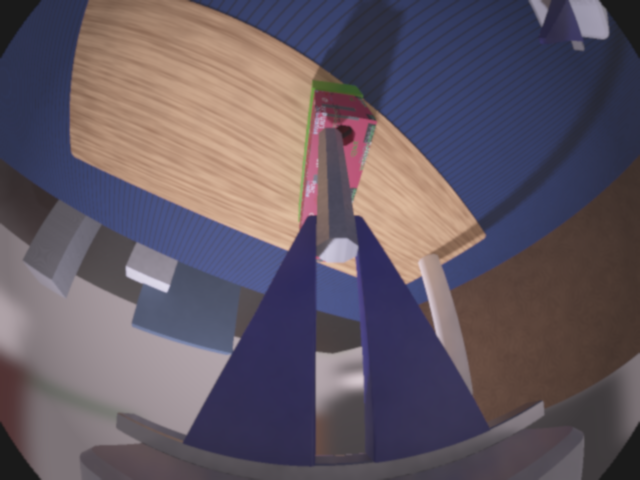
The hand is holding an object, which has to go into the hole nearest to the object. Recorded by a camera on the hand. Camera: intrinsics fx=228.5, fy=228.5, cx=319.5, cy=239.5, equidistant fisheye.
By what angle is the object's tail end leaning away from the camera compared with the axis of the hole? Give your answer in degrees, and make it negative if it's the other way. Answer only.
-1
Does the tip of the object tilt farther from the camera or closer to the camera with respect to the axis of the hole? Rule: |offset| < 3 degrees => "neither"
neither
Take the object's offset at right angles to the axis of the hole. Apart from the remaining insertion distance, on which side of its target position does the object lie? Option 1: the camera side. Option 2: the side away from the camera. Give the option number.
1
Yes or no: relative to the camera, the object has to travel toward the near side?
No
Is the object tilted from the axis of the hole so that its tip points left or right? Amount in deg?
2 degrees right
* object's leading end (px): (329, 137)
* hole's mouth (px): (343, 135)
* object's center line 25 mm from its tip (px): (331, 159)
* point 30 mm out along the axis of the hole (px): (349, 160)
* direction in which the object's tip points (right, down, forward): [0.00, -0.78, 0.63]
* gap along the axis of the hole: 11.3 mm
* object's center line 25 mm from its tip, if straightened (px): (333, 159)
